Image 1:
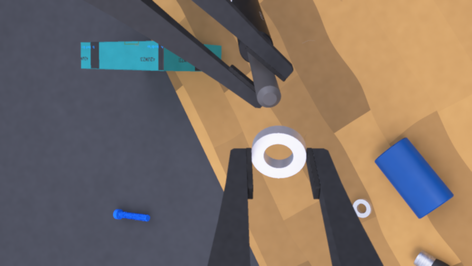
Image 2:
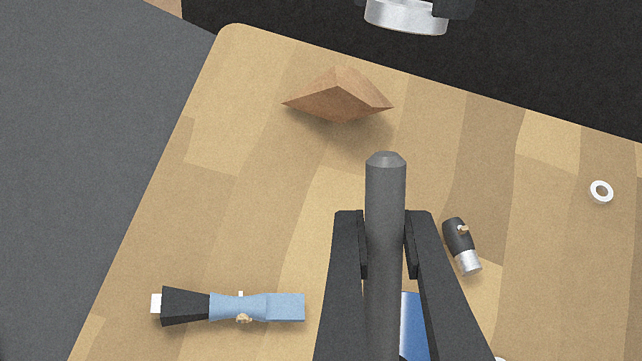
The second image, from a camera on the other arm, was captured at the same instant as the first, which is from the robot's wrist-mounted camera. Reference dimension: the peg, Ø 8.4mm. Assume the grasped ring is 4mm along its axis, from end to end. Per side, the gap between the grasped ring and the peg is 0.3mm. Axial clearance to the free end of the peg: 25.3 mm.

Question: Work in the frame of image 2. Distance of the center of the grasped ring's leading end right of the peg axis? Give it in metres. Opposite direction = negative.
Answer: 0.003
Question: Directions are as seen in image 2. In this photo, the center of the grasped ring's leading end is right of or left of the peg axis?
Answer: Right
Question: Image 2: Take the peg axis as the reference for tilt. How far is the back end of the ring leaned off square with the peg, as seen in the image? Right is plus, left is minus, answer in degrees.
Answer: 9°
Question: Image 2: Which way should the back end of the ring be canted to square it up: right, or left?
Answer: It should be canted left.
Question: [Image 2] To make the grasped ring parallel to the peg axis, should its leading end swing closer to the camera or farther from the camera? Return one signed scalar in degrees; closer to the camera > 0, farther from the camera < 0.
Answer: 4
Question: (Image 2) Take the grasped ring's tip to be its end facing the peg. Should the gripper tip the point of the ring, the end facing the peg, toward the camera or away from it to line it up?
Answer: Toward the camera
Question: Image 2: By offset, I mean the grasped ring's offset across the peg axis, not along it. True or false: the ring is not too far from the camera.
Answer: False
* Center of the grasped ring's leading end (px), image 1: [278, 147]
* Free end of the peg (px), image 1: [269, 99]
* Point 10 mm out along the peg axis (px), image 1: [273, 112]
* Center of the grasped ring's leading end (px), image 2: [404, 25]
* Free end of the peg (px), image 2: [386, 153]
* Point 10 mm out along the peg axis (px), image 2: [387, 105]
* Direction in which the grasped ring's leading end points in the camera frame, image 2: [-0.15, 0.91, 0.38]
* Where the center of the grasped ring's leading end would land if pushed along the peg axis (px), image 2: [400, 150]
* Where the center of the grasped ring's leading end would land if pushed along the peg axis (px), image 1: [269, 109]
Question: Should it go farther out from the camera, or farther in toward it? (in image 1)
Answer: Farther in toward the camera, 4 mm.
